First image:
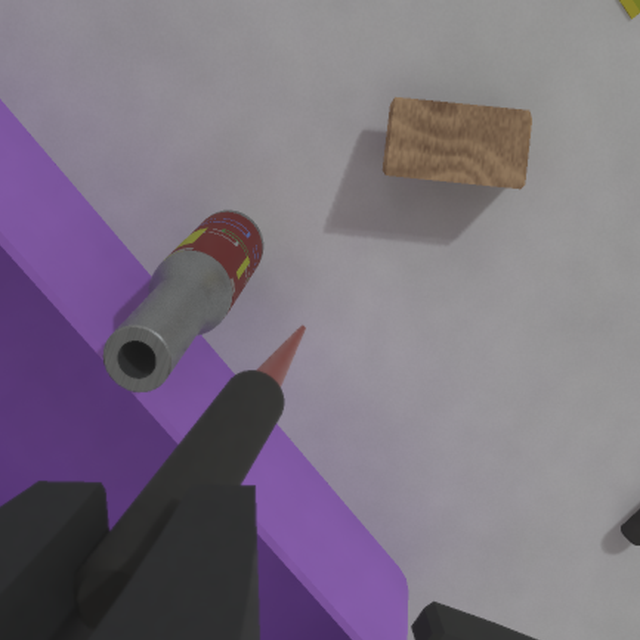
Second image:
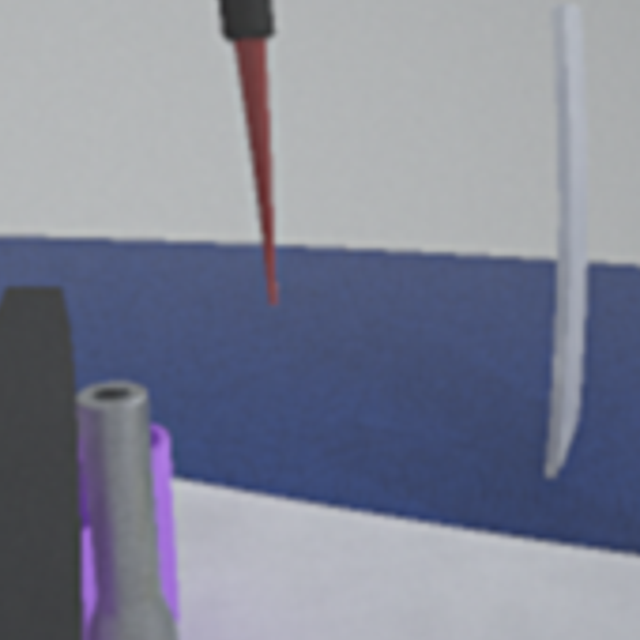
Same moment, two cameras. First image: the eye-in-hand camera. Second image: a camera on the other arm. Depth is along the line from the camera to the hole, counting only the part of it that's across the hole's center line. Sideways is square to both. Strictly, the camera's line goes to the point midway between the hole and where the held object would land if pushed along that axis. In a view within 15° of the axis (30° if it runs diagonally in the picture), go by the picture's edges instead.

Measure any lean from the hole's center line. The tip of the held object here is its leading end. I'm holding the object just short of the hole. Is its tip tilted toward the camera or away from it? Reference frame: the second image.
Toward the camera.
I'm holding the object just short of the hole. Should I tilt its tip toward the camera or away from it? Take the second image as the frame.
Away from the camera.
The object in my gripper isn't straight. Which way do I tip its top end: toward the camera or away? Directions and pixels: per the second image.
Toward the camera.
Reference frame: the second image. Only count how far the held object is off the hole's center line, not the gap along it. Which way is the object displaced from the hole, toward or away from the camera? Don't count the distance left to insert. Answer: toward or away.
toward
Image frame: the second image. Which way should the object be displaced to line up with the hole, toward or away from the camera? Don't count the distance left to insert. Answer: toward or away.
away
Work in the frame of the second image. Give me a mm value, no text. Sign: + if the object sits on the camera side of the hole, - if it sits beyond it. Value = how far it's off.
24.3
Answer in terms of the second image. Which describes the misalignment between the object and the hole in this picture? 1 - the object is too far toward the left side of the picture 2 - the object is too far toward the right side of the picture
2
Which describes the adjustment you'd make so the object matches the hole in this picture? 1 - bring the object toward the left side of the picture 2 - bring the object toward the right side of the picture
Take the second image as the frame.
1
